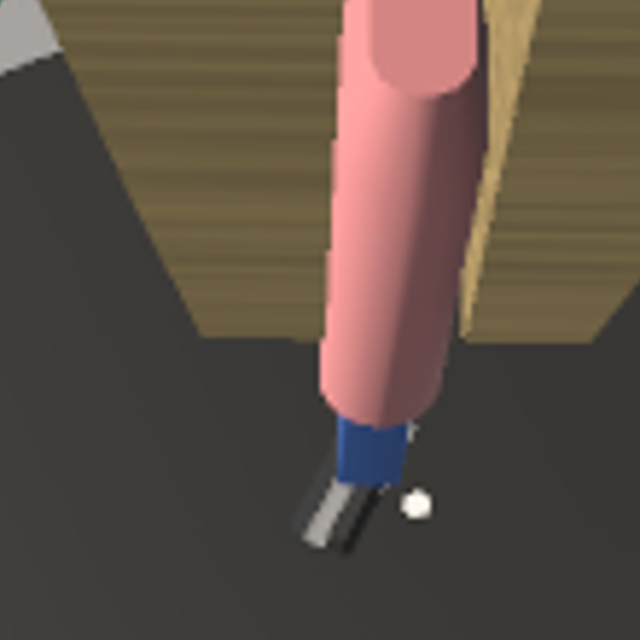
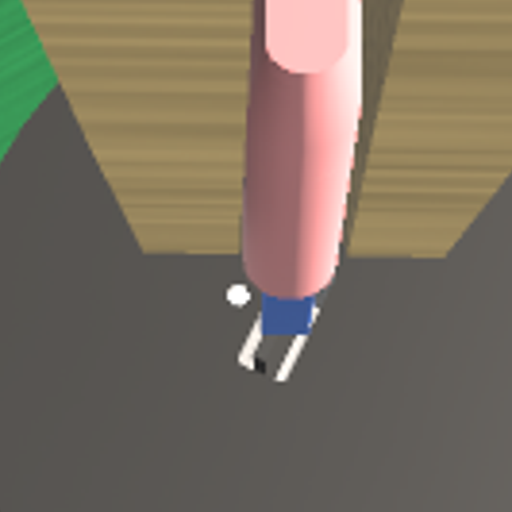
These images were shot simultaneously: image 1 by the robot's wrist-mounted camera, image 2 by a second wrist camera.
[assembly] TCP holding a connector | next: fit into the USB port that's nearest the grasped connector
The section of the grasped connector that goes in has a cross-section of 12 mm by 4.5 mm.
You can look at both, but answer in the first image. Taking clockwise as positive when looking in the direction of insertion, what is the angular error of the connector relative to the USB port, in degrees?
-24°
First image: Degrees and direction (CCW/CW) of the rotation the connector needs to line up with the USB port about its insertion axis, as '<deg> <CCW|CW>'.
24 CW
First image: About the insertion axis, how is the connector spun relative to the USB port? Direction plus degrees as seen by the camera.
CCW 24°
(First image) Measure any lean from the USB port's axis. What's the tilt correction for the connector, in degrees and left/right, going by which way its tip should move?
2° left
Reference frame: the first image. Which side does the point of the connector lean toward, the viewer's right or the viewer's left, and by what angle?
The viewer's right, 2°
